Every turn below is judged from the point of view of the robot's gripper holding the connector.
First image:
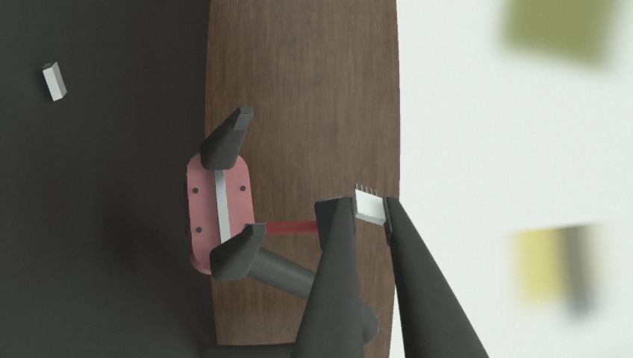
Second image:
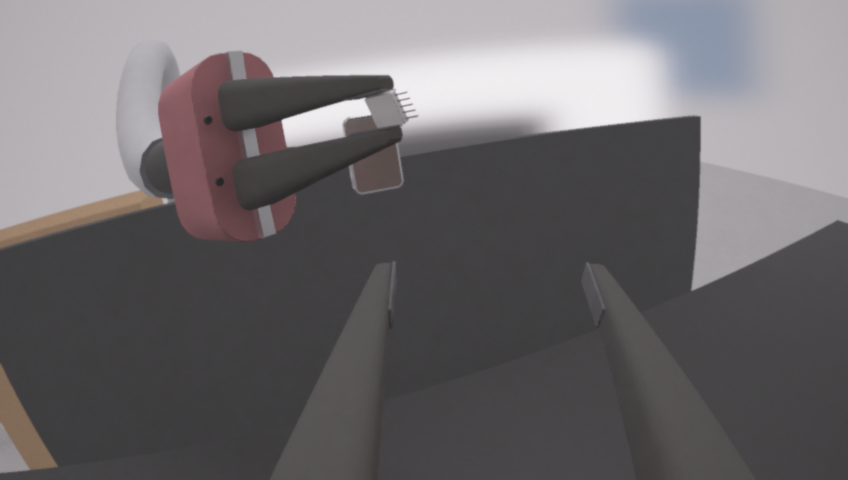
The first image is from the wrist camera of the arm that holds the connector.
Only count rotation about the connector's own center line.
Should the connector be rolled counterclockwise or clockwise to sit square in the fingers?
counterclockwise
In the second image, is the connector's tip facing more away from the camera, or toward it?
toward
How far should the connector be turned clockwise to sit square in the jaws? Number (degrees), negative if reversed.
-23
